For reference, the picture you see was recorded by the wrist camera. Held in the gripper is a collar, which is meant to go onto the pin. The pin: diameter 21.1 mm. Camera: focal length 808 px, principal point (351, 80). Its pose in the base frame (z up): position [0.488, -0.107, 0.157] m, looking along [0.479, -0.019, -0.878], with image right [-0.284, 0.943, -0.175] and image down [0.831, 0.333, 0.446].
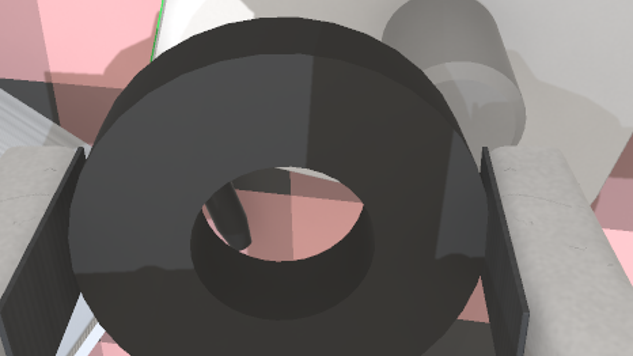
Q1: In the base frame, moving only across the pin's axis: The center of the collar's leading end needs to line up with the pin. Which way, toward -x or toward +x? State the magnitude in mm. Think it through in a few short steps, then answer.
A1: Move to the right ≈ 24.9 mm, along [-0.33, 0.93, -0.17]
Move away from the viewer ≈ 0.9 mm, along [0.94, 0.33, -0.06]
x: 24.9 × -0.33 + 0.9 × 0.94 = -7.4 mm
So: -x, 7.4 mm

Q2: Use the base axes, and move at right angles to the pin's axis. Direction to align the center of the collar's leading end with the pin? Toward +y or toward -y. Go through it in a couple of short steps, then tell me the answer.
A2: Move to the right ≈ 24.9 mm, along [-0.33, 0.93, -0.17]
Move away from the viewer ≈ 0.9 mm, along [0.94, 0.33, -0.06]
y: 24.9 × 0.93 + 0.9 × 0.33 = 23.5 mm
So: +y

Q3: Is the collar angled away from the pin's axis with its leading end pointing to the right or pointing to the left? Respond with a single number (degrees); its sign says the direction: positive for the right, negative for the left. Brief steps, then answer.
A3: Leading end at (283, 193)
10 mm back along its center line: (283, 236)
If it were straight, that would be at (277, 243)
The difference has a component of 7.1 px to the right
At about 8.16 px/mm, that's 7.1 / 8.16 = 0.9 mm
Its rear end leans asin(0.9 / 10) = 5° that way, so its leading end points to the left
So: -5

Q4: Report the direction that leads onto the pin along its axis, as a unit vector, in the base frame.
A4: [0.00, -0.18, -0.98]

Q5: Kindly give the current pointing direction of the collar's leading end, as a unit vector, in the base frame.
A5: [0.12, -0.23, -0.97]

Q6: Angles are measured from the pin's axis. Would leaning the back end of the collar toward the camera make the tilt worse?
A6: Yes

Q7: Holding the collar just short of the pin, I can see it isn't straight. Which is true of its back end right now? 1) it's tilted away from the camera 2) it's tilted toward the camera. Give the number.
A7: 2

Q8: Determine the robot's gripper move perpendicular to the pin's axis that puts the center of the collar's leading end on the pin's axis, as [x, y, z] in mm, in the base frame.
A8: [-7.4, 23.4, -4.4]

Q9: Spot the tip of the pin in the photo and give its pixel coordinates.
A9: (457, 129)

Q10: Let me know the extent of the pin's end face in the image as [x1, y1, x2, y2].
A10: [399, 79, 515, 176]

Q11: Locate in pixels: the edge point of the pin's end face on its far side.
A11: (456, 176)

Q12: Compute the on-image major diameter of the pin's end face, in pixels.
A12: 116 px

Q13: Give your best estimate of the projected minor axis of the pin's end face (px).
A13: 96 px

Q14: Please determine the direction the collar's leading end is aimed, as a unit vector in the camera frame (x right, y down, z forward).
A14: [-0.08, -0.40, 0.91]

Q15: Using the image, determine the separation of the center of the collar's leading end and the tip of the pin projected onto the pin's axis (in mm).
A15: 14.8 mm

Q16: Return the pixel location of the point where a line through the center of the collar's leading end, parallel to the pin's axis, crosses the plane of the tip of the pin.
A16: (290, 131)
